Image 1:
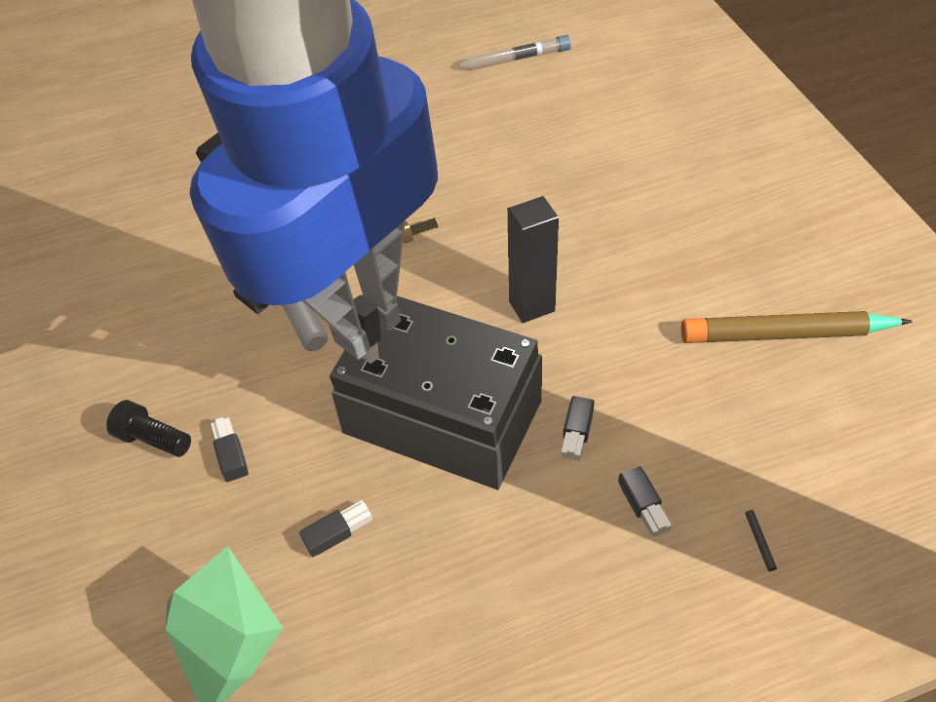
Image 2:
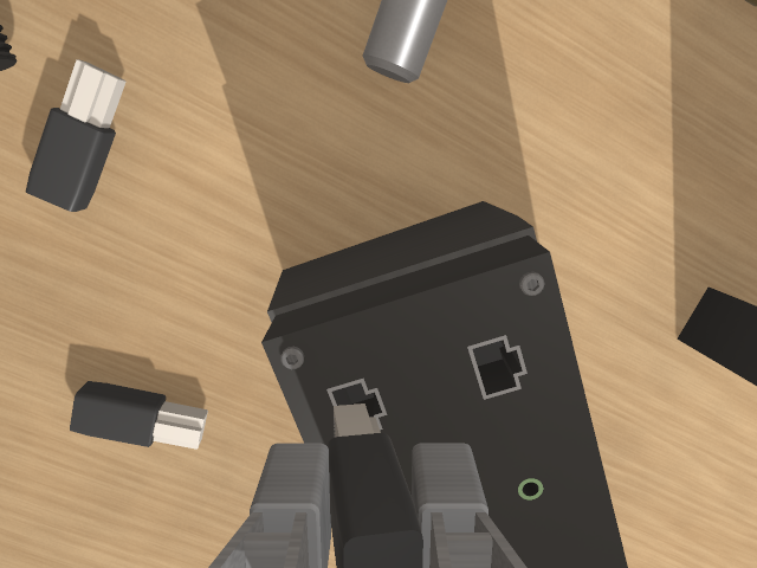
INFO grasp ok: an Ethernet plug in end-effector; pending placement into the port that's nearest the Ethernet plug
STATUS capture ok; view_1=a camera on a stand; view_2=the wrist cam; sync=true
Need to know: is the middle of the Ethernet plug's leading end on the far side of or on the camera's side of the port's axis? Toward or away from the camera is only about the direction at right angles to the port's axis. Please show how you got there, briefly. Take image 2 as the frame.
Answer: Image 2: tip at [349, 429], port at [355, 409]
Image 1: tip at [367, 355], port at [374, 367]
Let g be the gap along the axis, d the offset away from image 2's camera, and s the offset to the right in image 2
s ≈ -0.8 mm
In image 2 it looks 4.1 mm out along the axis: 0.5 g + 0.87 d + 0.01 s = 4.1
In image 1 it looks 7.8 mm out along the axis: 0.56 g - 0.75 d + 0.35 s = 7.8
Solving: g = 11.7 mm, d = -2.0 mm
Answer: Camera's side

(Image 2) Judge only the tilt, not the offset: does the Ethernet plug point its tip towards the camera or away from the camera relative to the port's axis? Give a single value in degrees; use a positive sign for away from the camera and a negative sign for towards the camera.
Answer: 3

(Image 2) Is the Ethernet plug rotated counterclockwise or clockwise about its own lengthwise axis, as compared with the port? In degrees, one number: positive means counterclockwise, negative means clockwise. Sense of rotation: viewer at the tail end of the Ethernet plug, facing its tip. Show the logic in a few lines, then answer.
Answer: Across its tip, its midline runs from [328, 431] to [370, 427]
Matched to the port, that would run from [329, 436] to [369, 421]
So it's rolled about 18° clockwise
Answer: -18

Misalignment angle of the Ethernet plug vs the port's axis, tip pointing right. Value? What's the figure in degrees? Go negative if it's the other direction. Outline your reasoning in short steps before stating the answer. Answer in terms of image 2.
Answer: Tip at [349, 429]
30 mm back along its center line: [371, 524]
If it were straight, that would be at [339, 532]
The difference has a component of 31.1 px right
At about 6.31 px/mm, that's 31.1 / 6.31 = 4.9 mm
Its tail end leans asin(4.9 / 30) = 9° that way, so its tip points left
Answer: -9
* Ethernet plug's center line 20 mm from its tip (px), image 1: [365, 332]
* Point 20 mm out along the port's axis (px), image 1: [368, 349]
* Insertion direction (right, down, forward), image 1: [0.08, 0.55, 0.83]
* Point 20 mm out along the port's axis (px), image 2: [350, 461]
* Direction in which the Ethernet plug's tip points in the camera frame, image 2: [-0.17, -0.25, 0.95]
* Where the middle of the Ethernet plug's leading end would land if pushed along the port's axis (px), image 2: [352, 401]
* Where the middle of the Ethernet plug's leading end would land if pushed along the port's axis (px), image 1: [371, 366]
